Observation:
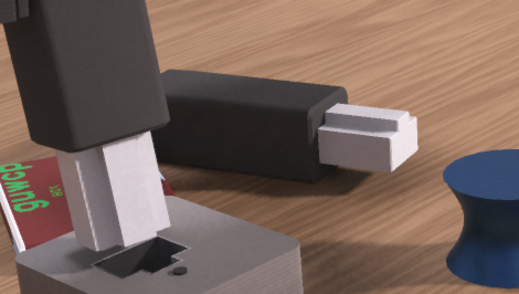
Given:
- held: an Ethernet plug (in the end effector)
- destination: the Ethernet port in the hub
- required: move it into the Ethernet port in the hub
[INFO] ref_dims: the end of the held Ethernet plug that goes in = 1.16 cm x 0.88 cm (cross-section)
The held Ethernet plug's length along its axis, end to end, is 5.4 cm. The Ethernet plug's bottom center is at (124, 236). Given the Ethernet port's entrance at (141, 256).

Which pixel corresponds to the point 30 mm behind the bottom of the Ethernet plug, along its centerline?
(76, 26)

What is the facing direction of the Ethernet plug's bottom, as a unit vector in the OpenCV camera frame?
[0.17, 0.93, 0.32]

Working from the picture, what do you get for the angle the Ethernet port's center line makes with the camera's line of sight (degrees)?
66 degrees

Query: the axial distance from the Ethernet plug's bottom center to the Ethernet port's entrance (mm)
2.5 mm

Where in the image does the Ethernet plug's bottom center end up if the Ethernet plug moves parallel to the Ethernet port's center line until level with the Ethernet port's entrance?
(126, 252)

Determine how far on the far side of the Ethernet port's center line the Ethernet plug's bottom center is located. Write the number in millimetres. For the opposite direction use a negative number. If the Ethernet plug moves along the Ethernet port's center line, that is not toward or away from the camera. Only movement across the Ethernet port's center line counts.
+2.1

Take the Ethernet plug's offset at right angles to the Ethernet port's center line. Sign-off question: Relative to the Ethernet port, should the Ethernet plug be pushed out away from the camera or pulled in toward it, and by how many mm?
In toward the camera, 2.1 mm

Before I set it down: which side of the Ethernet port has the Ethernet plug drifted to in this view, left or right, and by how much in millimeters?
Left, 1.9 millimeters

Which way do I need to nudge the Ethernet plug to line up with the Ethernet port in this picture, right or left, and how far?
Right, 1.9 mm

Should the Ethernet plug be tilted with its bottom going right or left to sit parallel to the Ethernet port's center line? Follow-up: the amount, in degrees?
Left, 5 degrees

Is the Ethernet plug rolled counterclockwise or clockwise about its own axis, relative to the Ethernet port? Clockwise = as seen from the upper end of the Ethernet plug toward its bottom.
Clockwise

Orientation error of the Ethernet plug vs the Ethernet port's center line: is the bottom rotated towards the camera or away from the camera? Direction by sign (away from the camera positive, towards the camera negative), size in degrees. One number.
-8

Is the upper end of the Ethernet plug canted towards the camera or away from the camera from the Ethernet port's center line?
Away

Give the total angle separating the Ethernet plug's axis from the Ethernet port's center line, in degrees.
9 degrees
